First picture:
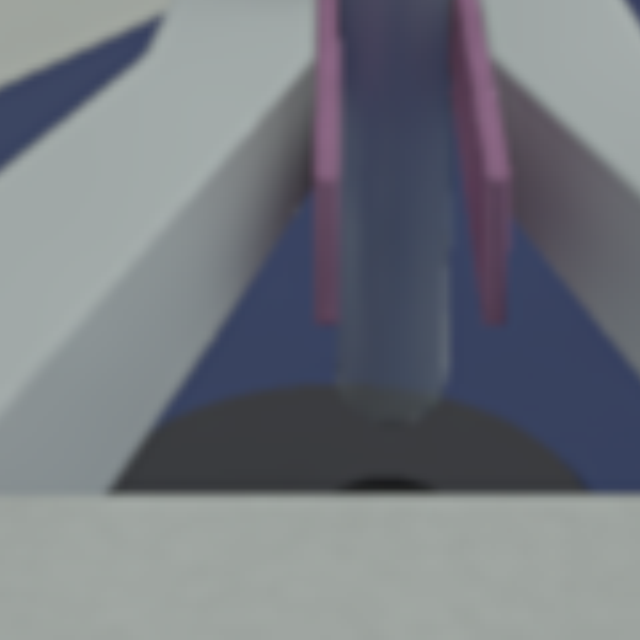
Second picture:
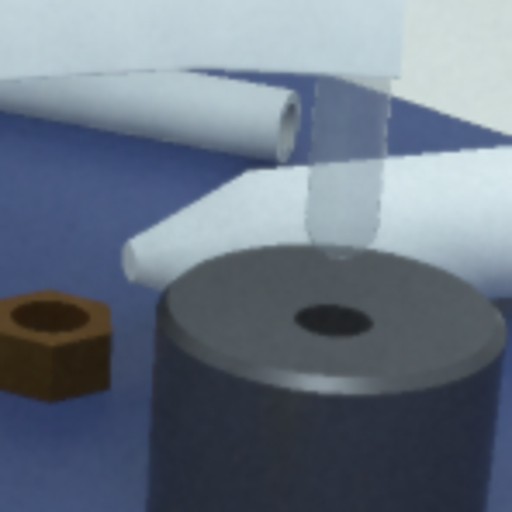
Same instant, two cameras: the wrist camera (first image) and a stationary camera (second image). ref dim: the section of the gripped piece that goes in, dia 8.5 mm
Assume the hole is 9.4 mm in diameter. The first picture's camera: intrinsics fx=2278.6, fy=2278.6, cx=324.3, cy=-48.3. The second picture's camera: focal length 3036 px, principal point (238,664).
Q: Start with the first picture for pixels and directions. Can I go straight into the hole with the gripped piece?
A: Yes. It's lined up and straight, so slide it straight in.
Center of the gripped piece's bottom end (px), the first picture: (390,415)
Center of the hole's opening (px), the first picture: (387,509)
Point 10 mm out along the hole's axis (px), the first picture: (388,396)
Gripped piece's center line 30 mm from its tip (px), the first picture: (394,50)
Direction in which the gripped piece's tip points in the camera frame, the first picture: [0.00, 0.94, 0.33]
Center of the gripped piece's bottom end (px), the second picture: (339,255)
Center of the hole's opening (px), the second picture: (333,320)
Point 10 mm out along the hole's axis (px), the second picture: (340,241)
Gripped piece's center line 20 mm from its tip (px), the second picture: (353,90)
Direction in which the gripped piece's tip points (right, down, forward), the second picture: [-0.06, 0.86, 0.50]
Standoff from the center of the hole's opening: 8 mm
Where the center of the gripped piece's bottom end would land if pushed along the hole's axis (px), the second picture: (333,321)
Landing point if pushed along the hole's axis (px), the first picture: (389,509)
